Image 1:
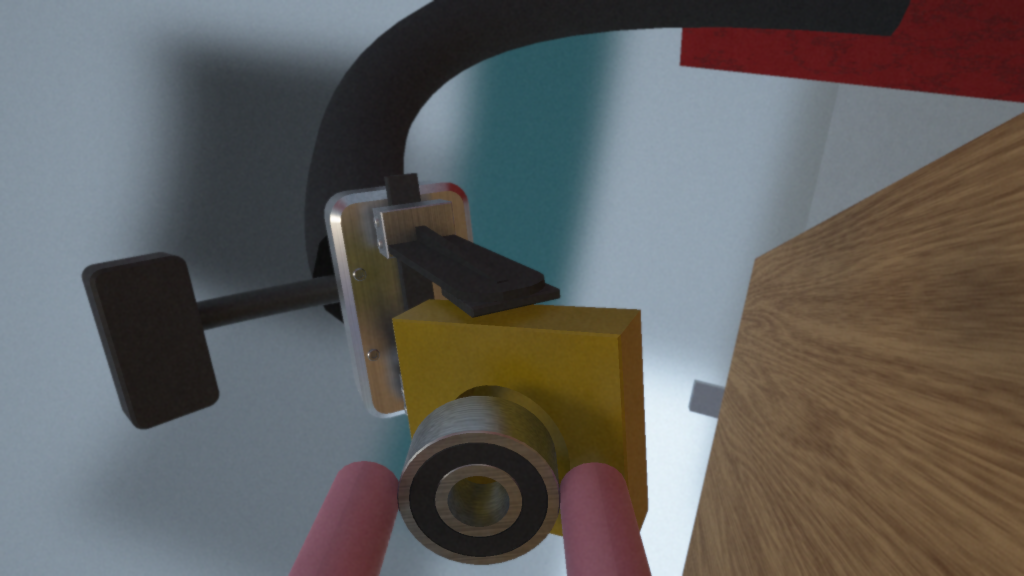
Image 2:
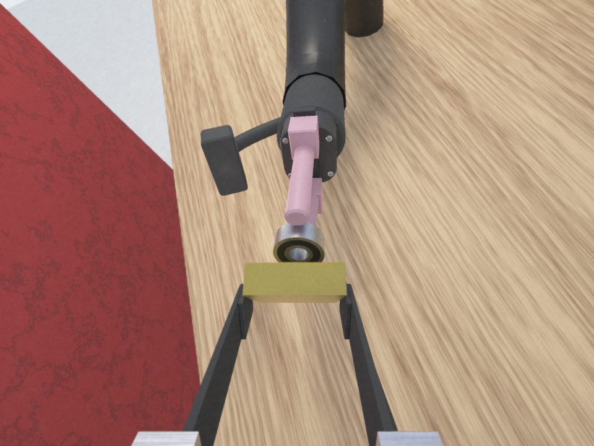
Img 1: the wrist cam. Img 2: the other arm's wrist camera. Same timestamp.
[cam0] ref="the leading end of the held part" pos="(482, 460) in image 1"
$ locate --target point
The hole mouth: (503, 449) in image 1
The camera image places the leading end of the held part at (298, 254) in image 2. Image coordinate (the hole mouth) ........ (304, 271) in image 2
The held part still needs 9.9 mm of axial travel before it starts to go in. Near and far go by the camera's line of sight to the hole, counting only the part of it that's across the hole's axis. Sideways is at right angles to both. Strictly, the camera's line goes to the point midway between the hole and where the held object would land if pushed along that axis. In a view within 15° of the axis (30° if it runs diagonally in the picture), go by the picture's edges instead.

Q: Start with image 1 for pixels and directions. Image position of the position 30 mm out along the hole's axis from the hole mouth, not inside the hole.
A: (428, 537)

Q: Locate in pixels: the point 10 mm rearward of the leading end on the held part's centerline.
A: (479, 493)

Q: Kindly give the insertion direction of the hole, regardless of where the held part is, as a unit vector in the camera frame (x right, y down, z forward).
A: [0.44, -0.27, 0.85]

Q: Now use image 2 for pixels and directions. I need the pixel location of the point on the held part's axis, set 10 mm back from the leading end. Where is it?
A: (299, 241)

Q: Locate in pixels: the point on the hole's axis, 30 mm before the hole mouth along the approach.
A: (304, 222)

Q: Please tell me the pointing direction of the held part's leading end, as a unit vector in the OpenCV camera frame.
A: [-0.07, 0.71, -0.70]

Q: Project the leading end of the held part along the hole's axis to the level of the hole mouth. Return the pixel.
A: (298, 271)

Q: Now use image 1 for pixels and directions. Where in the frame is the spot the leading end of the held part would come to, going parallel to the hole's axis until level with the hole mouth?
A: (504, 436)

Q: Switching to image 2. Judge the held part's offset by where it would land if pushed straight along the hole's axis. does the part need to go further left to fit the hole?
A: no

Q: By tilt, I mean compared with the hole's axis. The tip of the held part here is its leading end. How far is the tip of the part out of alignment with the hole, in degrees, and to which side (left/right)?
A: 4 degrees, left

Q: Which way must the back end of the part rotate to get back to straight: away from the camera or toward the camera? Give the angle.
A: Toward the camera, 25°
